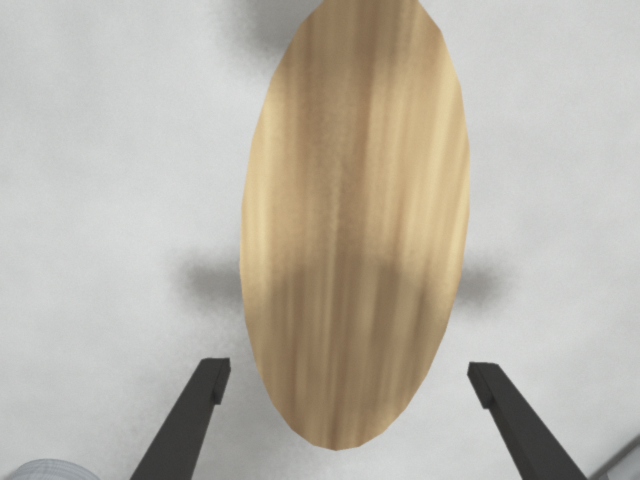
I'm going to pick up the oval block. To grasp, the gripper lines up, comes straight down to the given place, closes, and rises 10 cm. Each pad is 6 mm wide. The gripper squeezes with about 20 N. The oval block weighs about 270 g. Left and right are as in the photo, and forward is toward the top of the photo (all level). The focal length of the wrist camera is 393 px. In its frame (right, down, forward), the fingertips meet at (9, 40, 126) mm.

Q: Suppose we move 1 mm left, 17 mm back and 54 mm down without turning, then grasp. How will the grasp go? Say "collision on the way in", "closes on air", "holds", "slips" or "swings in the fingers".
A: holds

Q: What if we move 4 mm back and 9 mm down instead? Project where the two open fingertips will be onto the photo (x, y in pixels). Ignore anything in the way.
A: (237, 357) and (457, 360)

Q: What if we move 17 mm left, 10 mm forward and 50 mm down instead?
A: (214, 266) and (391, 269)

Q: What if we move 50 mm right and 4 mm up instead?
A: (387, 372) and (630, 376)

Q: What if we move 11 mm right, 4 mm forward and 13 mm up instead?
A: (256, 383) and (522, 388)

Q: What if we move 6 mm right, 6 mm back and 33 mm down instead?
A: (263, 320) and (452, 323)

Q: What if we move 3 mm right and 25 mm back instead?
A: (244, 420) and (464, 424)

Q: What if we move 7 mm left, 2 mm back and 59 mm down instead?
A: (244, 279) and (409, 282)

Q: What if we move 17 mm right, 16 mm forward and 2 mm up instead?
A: (280, 327) and (534, 331)
